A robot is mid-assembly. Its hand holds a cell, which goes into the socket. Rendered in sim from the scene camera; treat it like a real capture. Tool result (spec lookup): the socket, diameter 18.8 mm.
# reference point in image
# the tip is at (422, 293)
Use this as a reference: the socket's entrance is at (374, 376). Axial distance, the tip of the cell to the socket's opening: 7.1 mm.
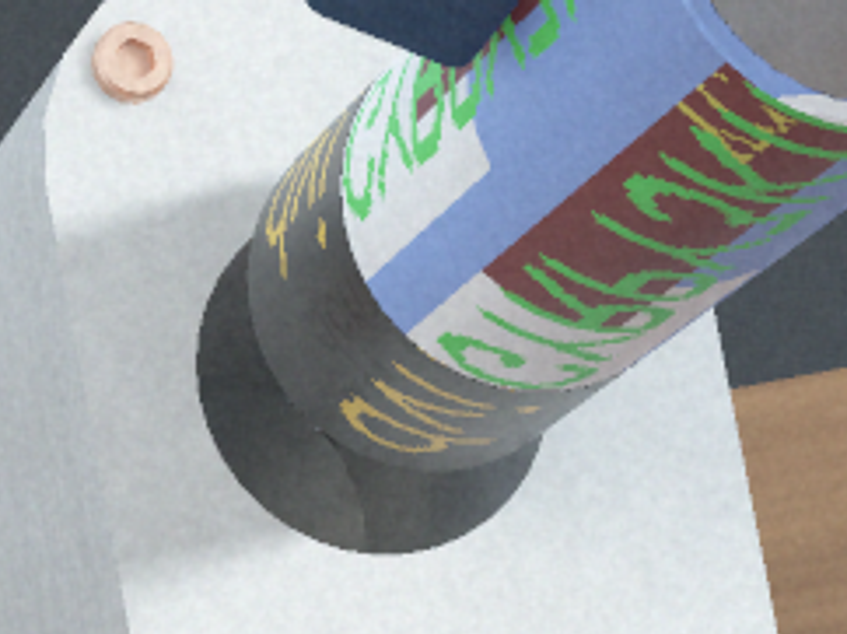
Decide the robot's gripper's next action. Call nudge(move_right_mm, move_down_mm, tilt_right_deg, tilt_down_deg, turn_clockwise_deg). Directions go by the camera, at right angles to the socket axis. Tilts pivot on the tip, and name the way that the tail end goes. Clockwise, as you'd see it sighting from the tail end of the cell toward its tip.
nudge(-0.5, 2.4, 0, -2, 0)
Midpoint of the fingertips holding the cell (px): (690, 58)
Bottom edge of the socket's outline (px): (373, 554)
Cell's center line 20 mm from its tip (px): (539, 191)
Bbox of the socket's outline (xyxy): [196, 198, 548, 555]
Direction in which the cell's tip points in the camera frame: [-0.30, 0.12, 0.95]
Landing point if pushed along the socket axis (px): (384, 330)
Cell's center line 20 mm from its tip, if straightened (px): (538, 180)
